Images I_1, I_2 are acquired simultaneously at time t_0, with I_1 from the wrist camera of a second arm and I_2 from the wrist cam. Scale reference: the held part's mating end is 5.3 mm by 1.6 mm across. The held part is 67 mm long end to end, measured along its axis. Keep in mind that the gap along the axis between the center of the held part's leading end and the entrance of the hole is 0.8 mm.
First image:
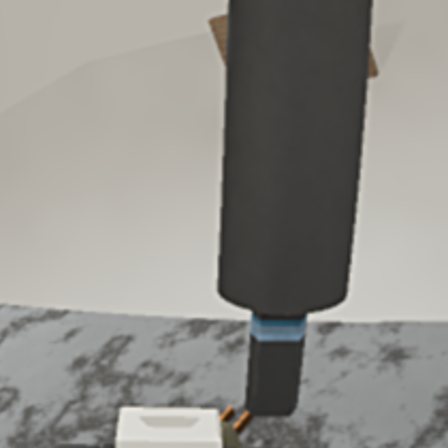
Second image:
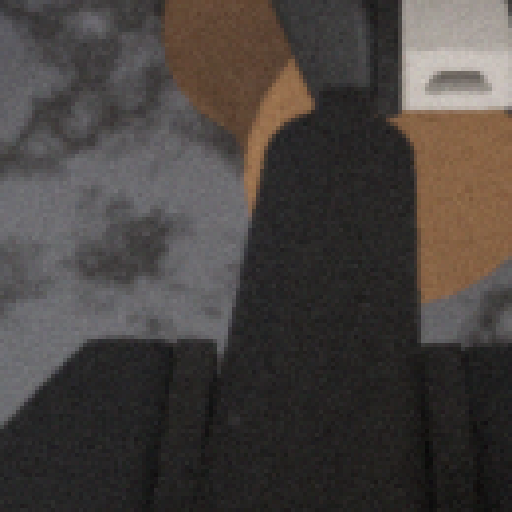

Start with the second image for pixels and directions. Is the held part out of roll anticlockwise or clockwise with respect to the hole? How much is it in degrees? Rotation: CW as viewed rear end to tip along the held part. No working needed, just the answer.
Clockwise, 2.0°

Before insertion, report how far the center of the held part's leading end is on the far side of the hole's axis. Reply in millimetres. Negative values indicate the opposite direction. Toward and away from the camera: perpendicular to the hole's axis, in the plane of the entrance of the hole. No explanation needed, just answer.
0.2

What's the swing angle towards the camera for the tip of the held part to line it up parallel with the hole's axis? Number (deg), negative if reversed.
6.4

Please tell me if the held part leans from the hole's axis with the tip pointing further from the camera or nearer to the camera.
Further
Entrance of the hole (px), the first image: (169, 421)
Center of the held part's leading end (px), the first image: (271, 412)
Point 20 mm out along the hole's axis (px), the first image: (173, 229)
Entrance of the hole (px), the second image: (458, 82)
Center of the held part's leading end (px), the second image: (345, 92)
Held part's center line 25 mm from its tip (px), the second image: (334, 227)
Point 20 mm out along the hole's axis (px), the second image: (470, 209)
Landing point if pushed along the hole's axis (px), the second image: (345, 87)
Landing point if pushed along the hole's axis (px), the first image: (270, 419)
